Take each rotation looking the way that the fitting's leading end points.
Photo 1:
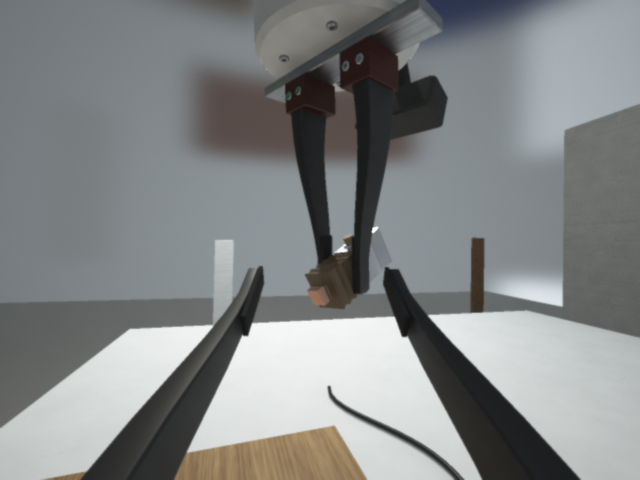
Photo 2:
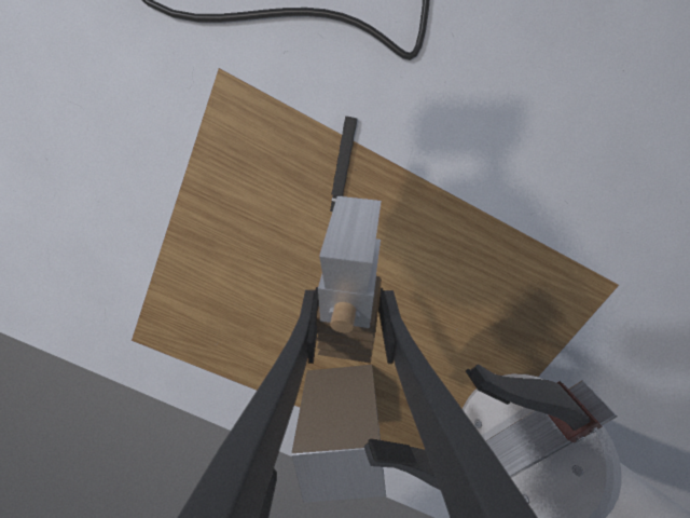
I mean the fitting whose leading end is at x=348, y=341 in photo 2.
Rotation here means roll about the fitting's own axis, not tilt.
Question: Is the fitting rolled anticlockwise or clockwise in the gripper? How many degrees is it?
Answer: 9 degrees clockwise
